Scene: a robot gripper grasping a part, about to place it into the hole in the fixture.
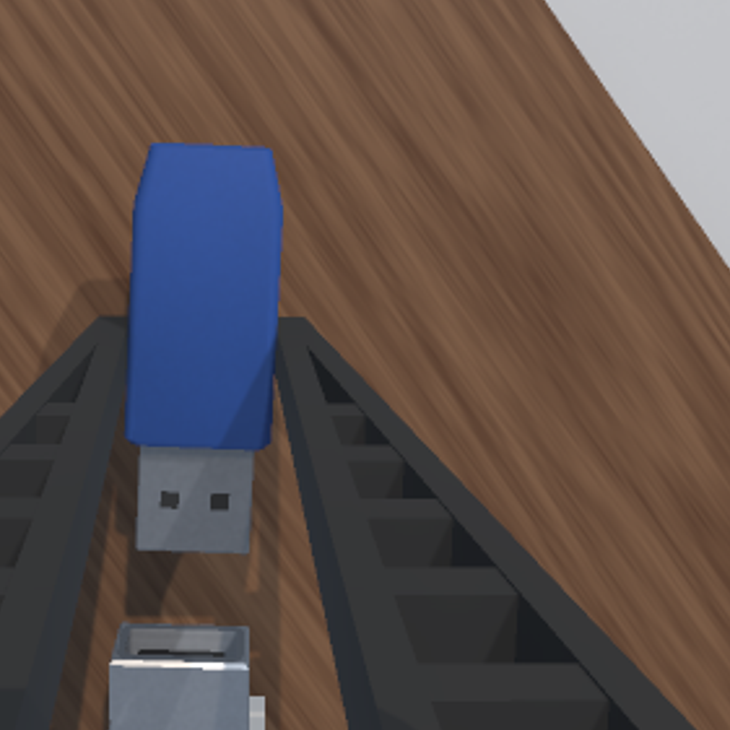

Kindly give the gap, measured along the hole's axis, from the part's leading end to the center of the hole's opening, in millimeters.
13.1 mm

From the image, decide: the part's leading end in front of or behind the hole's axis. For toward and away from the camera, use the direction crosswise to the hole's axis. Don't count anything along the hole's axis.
in front

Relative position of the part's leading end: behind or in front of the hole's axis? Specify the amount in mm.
in front, 2.9 mm

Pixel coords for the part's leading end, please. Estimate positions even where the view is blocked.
(192, 542)

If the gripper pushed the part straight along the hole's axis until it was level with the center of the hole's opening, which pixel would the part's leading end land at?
(192, 658)

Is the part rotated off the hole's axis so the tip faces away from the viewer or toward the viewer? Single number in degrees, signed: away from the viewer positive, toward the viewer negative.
0

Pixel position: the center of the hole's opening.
(181, 642)

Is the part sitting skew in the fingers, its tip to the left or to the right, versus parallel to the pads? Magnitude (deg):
left, 2°

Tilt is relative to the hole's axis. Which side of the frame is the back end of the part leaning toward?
Right

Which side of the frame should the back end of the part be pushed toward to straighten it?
Left

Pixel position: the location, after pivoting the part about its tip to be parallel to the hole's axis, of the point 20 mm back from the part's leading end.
(191, 361)

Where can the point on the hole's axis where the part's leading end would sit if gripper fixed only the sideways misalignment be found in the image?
(181, 530)

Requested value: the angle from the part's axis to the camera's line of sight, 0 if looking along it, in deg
63°
